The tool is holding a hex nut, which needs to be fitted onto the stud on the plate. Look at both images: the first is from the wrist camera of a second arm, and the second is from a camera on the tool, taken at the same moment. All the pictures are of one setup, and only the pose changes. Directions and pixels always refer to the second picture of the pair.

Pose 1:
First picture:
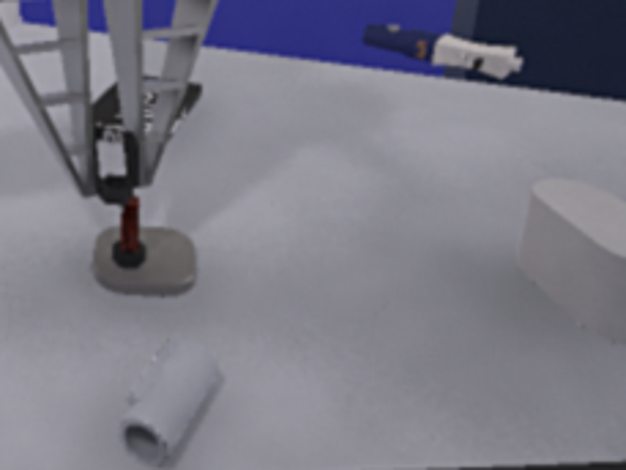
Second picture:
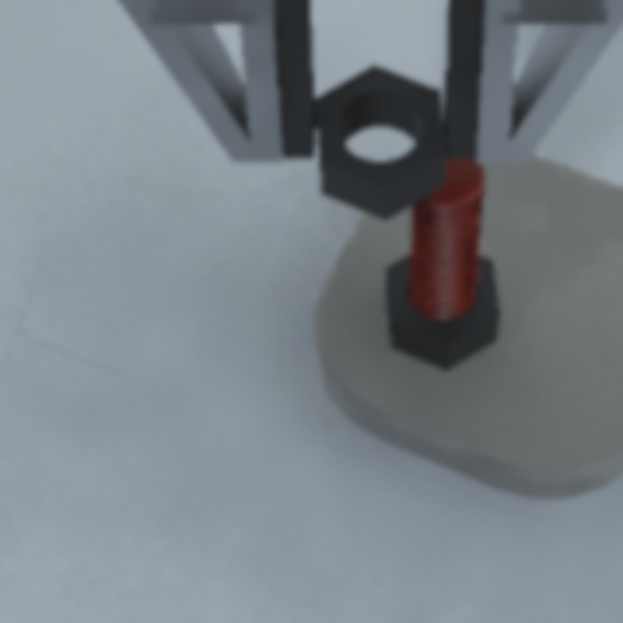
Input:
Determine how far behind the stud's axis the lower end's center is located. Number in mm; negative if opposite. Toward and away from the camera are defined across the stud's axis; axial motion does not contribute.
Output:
-0.2
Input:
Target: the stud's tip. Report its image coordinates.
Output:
(448, 174)
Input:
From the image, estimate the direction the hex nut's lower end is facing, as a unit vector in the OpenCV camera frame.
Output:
[0.00, 0.40, 0.92]
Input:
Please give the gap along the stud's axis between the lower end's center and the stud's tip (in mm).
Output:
1.7

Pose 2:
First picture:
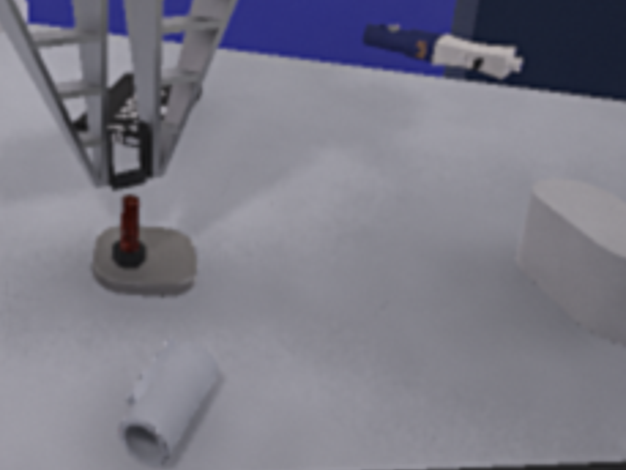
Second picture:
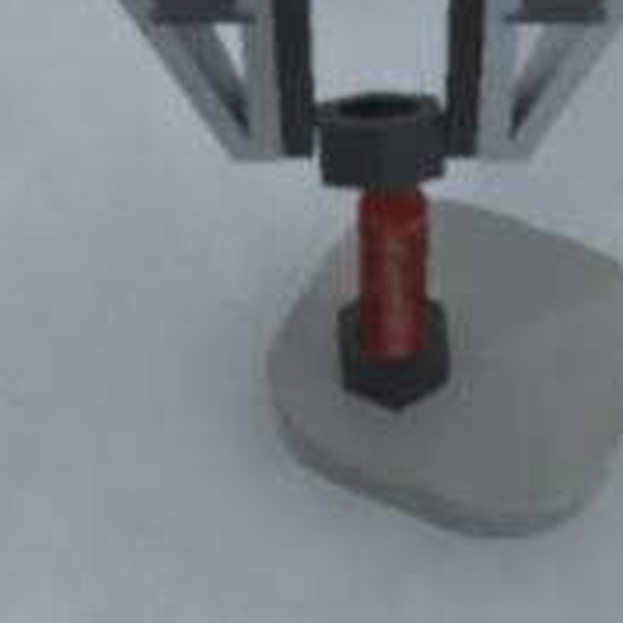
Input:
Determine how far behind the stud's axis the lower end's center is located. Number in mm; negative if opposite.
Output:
-0.8
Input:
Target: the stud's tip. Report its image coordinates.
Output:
(393, 203)
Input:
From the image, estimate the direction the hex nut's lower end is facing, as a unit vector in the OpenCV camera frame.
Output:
[0.06, 0.90, 0.44]
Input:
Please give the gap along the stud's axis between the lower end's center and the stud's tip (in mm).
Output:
4.6
